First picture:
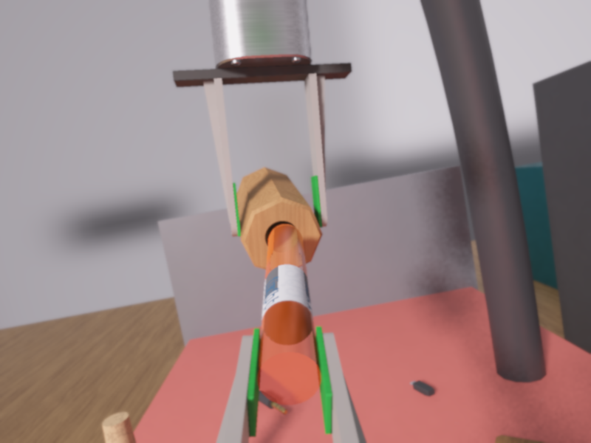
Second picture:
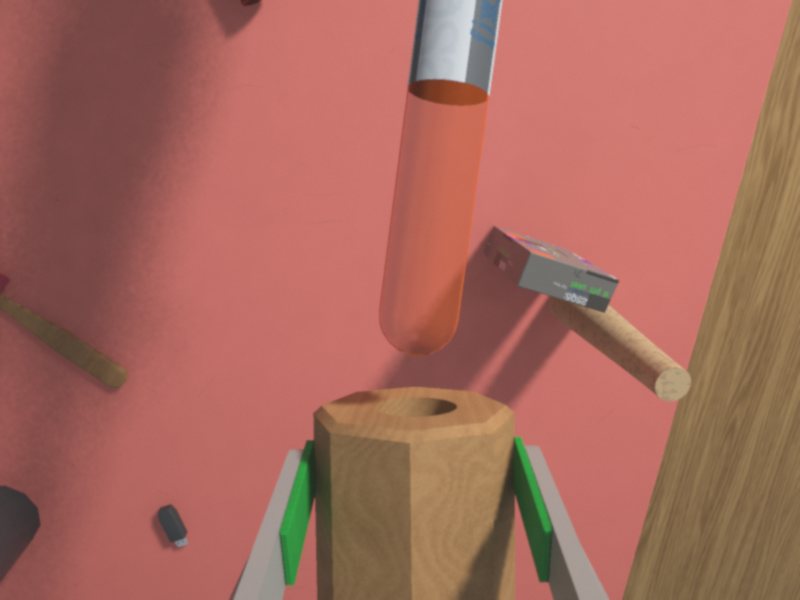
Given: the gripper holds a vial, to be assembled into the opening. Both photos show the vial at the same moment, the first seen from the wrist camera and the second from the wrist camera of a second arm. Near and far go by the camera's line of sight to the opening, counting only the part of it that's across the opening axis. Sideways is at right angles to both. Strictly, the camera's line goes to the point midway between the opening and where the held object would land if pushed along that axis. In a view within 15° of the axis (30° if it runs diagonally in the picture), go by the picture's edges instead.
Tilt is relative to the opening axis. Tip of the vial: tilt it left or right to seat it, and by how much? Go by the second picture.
Right by 8.2°
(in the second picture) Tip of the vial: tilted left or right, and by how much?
Left by 8.2°
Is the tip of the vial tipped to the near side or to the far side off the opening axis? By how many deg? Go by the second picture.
0.4° to the far side
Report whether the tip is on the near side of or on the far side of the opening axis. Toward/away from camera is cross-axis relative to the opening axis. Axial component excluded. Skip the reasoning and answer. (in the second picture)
near side
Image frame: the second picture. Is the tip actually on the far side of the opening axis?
no
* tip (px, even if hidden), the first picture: [285, 235]
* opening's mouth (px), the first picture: [281, 236]
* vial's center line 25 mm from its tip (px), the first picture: [285, 253]
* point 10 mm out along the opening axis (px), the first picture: [284, 242]
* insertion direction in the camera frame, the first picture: [-0.17, -0.31, 0.93]
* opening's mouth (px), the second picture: [415, 406]
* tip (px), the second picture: [413, 354]
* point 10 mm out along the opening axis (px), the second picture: [415, 364]
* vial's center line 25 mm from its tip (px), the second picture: [427, 245]
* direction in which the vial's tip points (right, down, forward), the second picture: [-0.13, 0.99, 0.06]
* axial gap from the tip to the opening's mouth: 13.3 mm
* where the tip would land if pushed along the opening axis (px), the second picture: [413, 412]
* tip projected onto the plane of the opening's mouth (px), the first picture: [282, 227]
